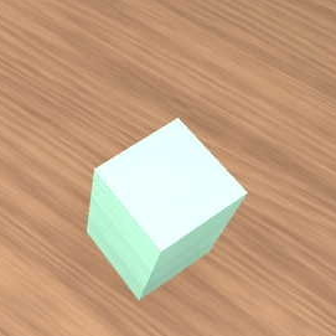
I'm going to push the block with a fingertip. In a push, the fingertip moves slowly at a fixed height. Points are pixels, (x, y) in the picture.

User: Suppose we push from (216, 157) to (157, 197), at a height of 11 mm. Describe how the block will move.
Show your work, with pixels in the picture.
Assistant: In the picture, it goes mostly left.
The center of mass is at (157, 214). Projected to the push's height, it's at (150, 233).
The push's line passes above the center of mass.
Pushing left, above the center of mass, turns it counterclockwise.
Answer: It slides, and turns counterclockwise by about 50° (seen from above).
